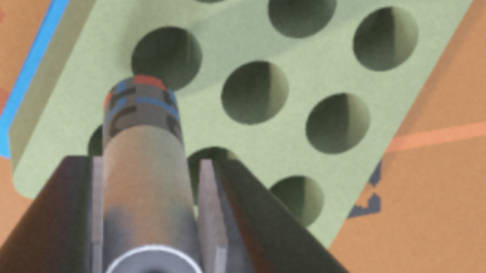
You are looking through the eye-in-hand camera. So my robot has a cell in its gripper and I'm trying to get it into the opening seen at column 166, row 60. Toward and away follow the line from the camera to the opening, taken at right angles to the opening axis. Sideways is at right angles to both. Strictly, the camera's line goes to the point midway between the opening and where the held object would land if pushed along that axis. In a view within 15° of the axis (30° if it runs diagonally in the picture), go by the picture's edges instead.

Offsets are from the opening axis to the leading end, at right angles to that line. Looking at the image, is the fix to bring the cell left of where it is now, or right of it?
The fix is to bring it right.

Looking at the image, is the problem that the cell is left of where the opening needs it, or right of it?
It's left of it.

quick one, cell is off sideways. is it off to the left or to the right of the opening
to the left

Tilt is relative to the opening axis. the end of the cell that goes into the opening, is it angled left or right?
right

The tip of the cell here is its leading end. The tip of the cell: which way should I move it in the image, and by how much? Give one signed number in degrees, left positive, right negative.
9°

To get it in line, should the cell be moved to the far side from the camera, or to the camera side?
To the camera side, 1.9 mm.

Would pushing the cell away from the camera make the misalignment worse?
Yes

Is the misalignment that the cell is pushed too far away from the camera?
Yes
